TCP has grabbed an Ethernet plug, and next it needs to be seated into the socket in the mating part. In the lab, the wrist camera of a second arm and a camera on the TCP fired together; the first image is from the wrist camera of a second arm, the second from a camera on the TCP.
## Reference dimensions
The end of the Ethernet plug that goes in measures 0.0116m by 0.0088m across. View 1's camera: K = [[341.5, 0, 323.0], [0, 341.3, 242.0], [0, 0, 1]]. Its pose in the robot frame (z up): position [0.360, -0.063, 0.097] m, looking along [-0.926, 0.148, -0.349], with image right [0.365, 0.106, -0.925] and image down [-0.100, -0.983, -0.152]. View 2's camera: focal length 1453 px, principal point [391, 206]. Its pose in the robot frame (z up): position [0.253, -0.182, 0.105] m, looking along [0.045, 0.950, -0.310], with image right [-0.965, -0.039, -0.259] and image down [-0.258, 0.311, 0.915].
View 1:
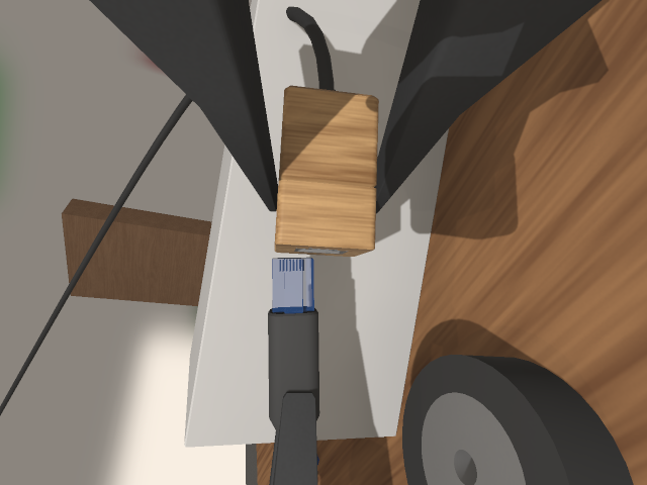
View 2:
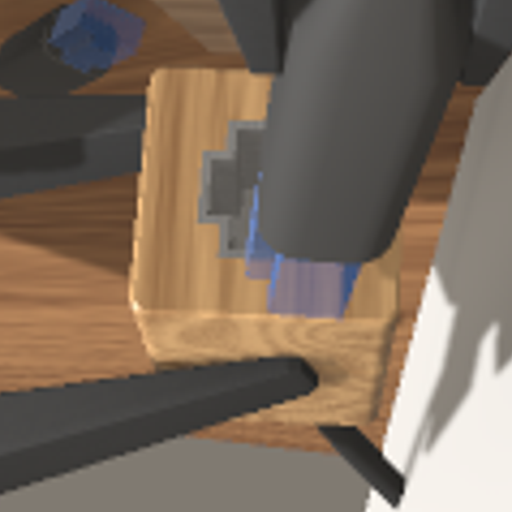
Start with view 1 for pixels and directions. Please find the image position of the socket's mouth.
[320, 251]
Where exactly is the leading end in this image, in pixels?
[292, 257]
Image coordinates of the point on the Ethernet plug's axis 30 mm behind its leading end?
[293, 362]
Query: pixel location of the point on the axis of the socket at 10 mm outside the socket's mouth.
[318, 287]
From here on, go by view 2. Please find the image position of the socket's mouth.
[271, 189]
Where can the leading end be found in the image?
[307, 258]
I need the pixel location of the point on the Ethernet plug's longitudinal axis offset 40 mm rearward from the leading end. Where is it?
[373, 20]
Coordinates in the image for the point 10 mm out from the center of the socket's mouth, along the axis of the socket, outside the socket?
[269, 146]
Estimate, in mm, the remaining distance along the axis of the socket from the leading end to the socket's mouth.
2 mm
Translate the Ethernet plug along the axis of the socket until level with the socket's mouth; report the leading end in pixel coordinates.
[307, 266]
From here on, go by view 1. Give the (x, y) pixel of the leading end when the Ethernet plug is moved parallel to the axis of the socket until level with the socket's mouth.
[292, 251]
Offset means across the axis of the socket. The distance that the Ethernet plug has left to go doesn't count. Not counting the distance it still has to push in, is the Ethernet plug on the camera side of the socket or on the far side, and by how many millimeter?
On the far side, 3 mm.
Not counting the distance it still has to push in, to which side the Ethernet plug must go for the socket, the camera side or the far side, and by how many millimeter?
To the camera side, 3 mm.
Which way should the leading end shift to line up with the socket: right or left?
Right
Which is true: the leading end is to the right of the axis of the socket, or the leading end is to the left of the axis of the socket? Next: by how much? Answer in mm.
Left, 8 mm
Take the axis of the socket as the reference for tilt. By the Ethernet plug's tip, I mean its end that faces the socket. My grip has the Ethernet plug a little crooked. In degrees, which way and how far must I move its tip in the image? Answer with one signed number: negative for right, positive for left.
-4°
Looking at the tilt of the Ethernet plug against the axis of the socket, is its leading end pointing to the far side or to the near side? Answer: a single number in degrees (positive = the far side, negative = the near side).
-6
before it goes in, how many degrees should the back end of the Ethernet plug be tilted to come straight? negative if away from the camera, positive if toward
+6°
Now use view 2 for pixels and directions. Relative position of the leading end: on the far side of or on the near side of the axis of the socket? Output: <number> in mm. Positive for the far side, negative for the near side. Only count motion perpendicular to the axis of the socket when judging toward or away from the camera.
-8
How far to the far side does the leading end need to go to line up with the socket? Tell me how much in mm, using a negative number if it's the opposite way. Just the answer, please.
8
